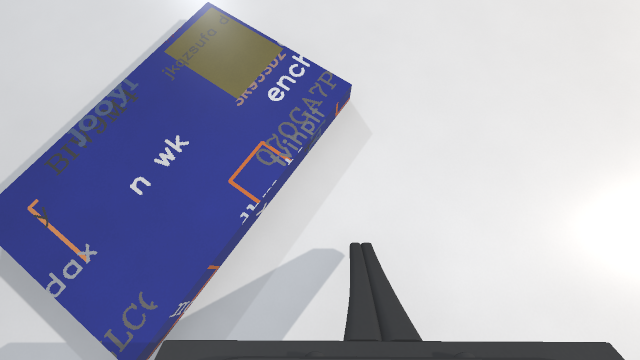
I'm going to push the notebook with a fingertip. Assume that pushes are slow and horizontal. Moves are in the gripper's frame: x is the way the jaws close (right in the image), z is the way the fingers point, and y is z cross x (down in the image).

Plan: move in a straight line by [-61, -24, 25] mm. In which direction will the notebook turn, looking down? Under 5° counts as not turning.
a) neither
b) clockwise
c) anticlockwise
a
